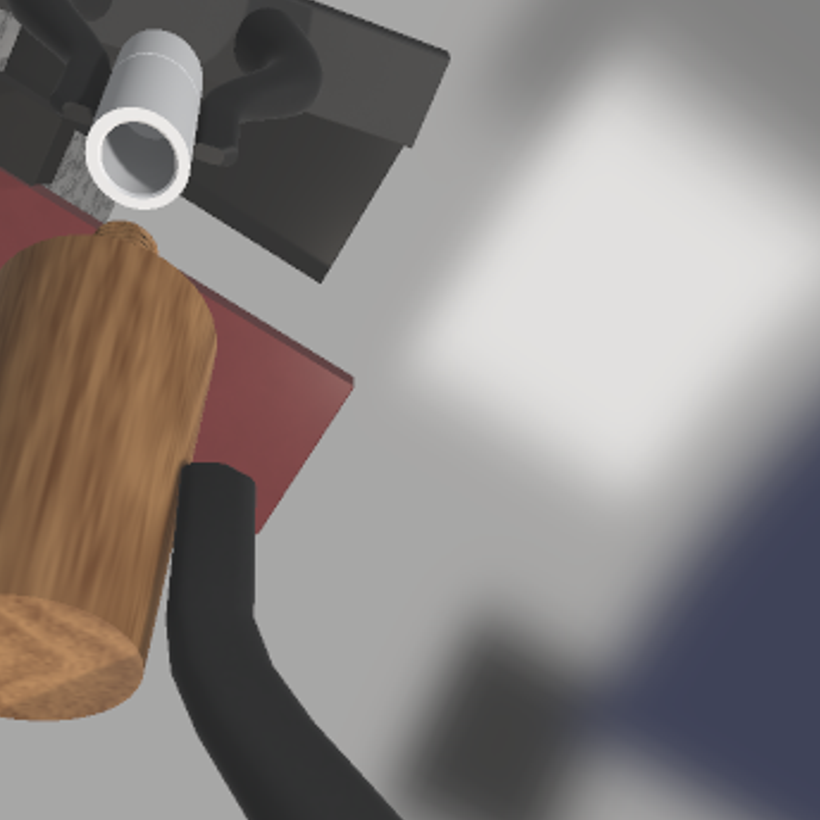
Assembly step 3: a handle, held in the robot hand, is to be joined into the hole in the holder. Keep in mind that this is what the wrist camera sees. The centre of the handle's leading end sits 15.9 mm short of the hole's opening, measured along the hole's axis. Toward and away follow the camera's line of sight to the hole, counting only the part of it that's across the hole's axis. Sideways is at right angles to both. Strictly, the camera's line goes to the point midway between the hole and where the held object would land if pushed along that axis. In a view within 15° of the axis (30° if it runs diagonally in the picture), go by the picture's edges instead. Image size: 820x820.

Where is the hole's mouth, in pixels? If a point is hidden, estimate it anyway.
[138, 160]

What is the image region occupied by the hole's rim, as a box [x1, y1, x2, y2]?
[100, 123, 175, 195]

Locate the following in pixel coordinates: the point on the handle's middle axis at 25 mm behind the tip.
[99, 352]

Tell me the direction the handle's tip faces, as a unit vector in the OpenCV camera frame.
[-0.04, -0.72, 0.69]

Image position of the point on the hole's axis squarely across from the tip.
[125, 209]

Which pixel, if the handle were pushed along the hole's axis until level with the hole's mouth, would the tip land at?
[137, 199]

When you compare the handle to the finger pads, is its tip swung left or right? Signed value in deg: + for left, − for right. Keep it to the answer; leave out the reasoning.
0

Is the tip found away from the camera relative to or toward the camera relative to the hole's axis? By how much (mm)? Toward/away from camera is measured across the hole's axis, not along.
6.2 mm away

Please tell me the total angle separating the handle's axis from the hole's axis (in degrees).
0
